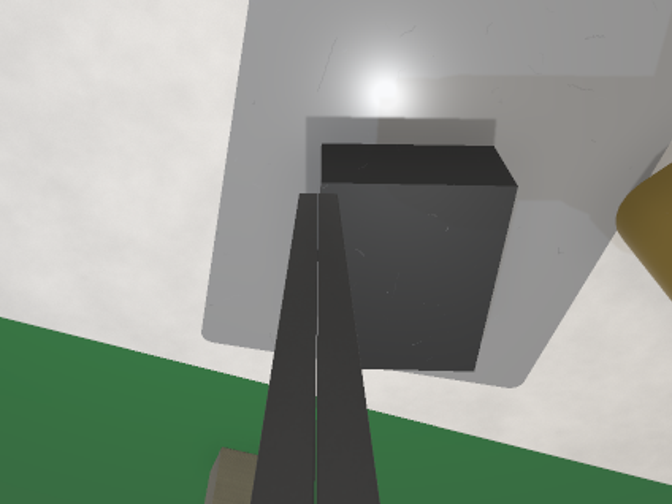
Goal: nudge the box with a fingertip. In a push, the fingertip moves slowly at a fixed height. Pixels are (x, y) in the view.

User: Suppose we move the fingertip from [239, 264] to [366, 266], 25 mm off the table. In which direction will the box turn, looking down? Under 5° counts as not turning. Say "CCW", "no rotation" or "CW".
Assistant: no rotation
